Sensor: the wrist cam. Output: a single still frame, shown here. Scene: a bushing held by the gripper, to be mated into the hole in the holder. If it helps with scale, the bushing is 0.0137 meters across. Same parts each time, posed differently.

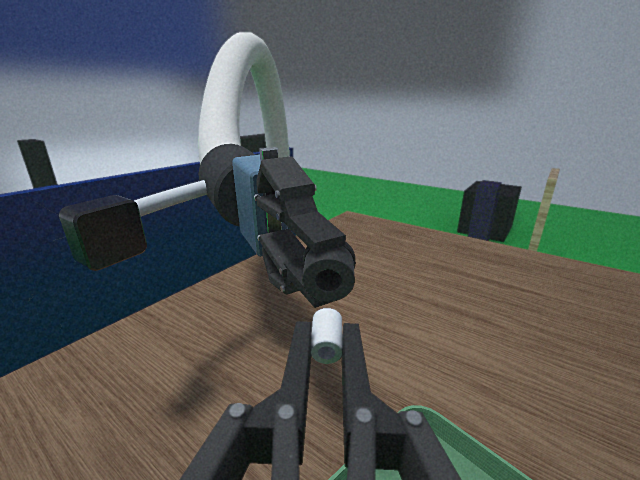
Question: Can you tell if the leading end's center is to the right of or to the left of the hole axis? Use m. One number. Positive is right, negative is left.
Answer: 0.000
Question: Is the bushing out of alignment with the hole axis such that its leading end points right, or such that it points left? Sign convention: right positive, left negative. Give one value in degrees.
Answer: 0.0
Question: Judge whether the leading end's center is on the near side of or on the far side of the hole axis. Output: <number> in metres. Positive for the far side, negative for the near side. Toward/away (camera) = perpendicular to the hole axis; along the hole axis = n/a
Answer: 0.000

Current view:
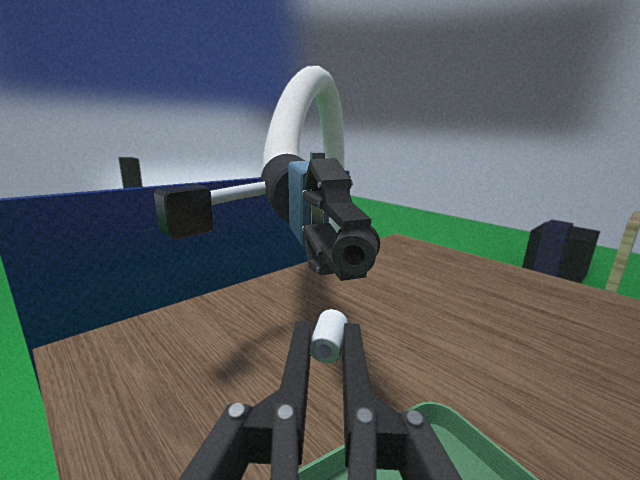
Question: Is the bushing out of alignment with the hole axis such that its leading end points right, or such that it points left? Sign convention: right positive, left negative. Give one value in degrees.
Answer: 0.0
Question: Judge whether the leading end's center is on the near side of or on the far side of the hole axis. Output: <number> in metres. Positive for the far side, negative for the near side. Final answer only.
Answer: 0.002

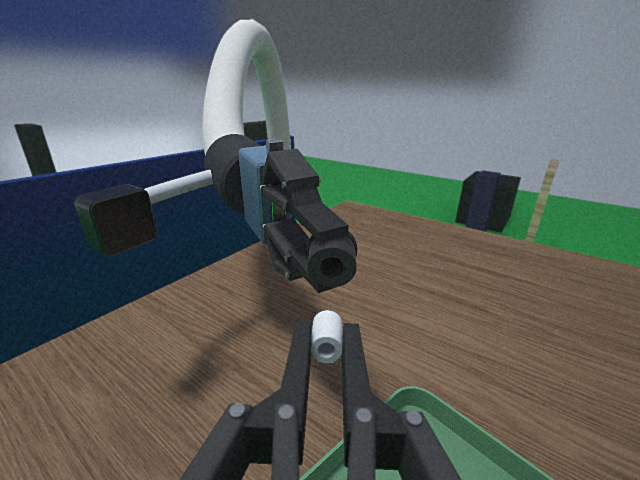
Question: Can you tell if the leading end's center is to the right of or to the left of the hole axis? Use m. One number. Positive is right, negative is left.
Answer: -0.002
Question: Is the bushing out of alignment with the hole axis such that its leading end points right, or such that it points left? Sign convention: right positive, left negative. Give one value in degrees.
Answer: 0.2
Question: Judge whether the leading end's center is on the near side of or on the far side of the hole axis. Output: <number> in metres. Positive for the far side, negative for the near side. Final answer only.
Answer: 0.000

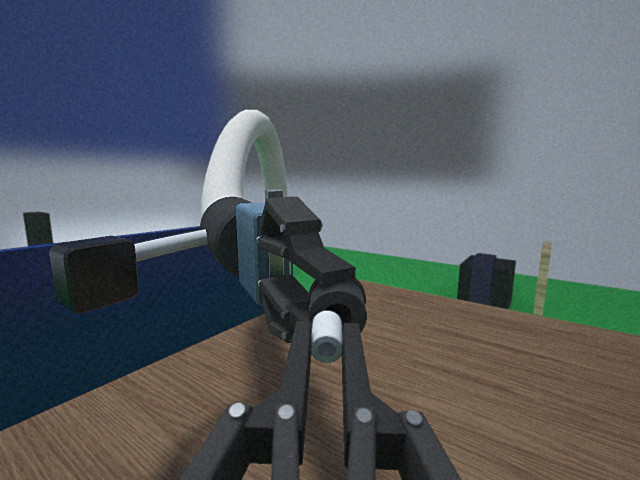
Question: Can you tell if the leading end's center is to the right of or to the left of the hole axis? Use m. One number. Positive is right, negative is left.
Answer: -0.005
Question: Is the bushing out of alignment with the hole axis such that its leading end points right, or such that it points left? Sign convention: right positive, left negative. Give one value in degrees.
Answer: 0.1
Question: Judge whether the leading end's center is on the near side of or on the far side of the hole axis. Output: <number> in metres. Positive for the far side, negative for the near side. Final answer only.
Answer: -0.001

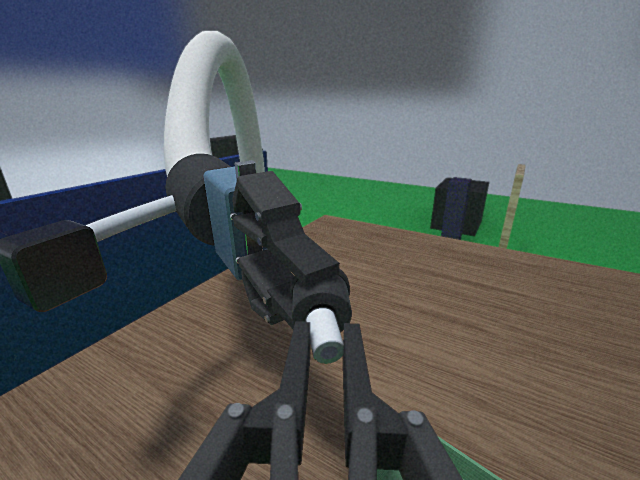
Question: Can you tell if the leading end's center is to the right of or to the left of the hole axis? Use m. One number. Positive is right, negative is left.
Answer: -0.001
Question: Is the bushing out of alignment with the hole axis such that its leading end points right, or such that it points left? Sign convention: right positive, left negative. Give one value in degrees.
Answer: -7.4
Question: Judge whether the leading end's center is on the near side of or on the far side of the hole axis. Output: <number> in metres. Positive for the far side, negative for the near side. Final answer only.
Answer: -0.002

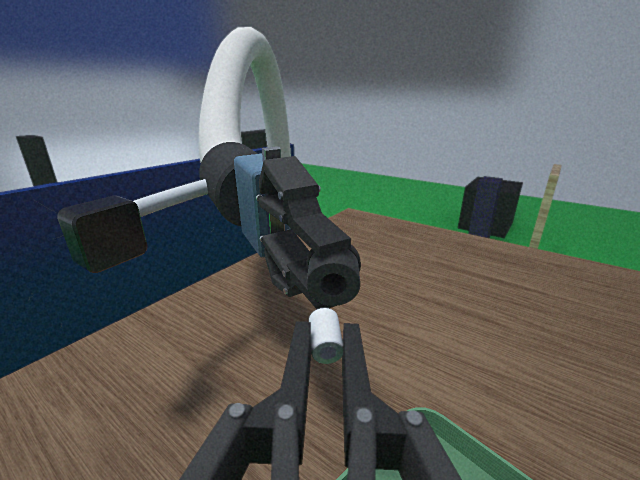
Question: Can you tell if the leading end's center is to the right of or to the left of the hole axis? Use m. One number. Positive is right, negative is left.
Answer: -0.005
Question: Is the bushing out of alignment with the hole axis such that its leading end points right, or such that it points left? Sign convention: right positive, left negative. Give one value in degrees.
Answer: -7.1
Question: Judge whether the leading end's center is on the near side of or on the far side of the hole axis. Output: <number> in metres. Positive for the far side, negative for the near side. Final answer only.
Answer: 0.000

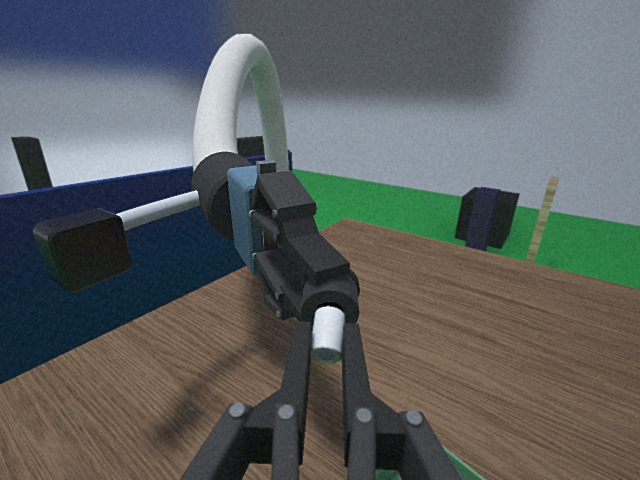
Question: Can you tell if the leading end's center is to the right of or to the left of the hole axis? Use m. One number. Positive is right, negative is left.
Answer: 0.000
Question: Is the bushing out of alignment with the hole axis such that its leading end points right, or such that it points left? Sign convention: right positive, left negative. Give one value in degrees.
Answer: 4.3
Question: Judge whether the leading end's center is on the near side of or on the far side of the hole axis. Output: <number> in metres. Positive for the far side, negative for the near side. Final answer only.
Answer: -0.006
